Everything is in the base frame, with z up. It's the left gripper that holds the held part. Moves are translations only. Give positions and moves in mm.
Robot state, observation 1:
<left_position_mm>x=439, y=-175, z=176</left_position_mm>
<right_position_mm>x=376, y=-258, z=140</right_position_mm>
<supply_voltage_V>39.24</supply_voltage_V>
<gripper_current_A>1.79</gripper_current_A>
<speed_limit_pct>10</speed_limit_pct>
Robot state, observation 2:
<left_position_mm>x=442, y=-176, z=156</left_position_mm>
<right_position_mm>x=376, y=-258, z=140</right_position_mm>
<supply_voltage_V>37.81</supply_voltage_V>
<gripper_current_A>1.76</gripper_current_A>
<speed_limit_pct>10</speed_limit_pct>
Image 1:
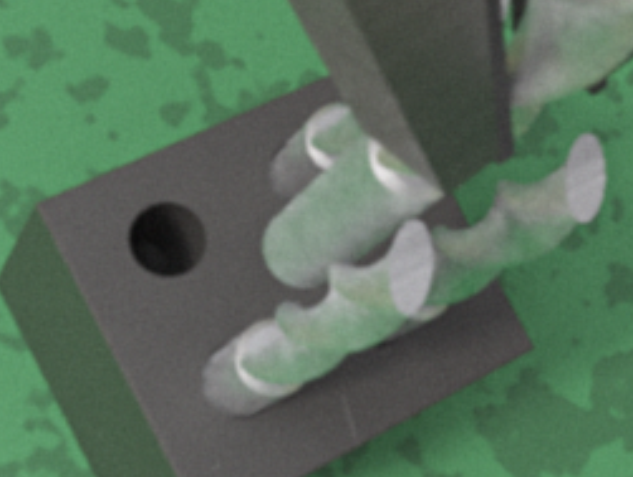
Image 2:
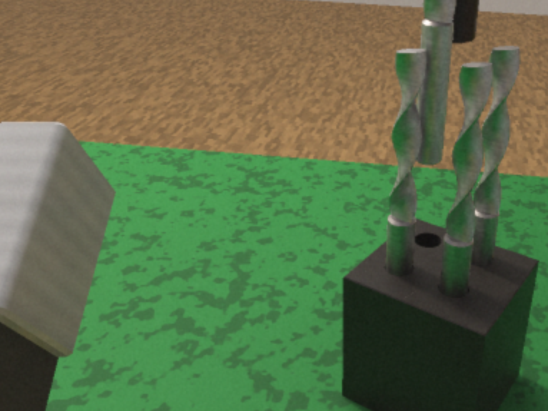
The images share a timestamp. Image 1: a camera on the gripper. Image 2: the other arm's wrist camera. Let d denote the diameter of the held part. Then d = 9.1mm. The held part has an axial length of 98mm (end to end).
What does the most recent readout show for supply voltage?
37.81 V
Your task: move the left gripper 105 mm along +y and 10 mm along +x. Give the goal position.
x=452, y=-71, z=156
